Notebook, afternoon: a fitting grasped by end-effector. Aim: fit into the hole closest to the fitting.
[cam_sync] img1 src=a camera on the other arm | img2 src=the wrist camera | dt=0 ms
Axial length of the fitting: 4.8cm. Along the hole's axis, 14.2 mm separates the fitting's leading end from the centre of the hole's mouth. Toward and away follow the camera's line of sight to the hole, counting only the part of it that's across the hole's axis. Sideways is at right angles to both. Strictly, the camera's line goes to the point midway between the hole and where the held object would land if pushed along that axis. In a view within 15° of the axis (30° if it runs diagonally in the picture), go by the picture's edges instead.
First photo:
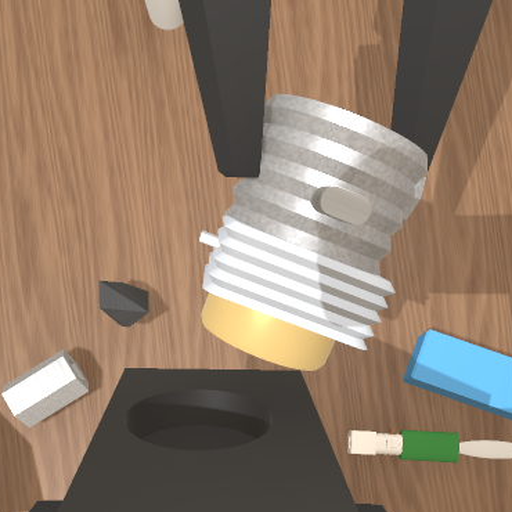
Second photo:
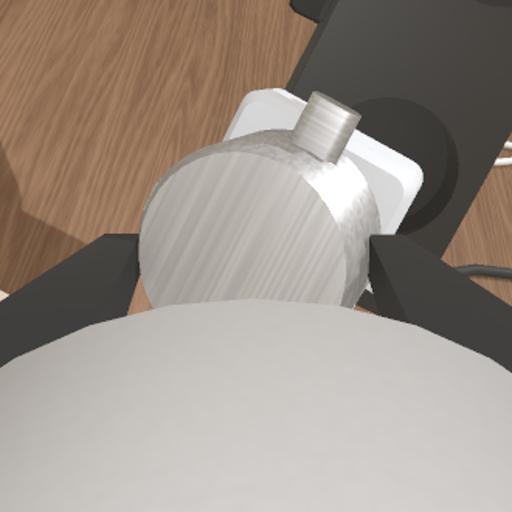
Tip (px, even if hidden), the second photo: x=312, y=205
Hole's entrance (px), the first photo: x=198, y=416
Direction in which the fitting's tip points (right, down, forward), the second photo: [0.30, -0.02, 0.95]
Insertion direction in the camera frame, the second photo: [-0.01, -0.15, 0.99]
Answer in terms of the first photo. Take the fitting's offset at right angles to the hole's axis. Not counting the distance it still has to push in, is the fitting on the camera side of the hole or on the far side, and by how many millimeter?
On the far side, 12 mm.
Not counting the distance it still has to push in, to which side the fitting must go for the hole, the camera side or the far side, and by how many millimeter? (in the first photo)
To the camera side, 12 mm.
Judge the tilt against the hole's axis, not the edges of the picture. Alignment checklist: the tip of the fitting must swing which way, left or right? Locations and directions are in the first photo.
right
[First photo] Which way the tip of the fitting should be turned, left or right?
It should be turned to the right.
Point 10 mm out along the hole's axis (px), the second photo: x=393, y=181
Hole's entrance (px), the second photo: x=386, y=168
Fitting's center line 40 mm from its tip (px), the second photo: x=253, y=249
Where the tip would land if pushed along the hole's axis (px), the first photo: x=258, y=397
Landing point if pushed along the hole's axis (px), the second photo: x=307, y=185
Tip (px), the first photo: x=261, y=342
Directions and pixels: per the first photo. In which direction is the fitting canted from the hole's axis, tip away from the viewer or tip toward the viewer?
Toward
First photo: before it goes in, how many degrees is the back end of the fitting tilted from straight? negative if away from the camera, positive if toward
-2°
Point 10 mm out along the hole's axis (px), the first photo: x=198, y=374
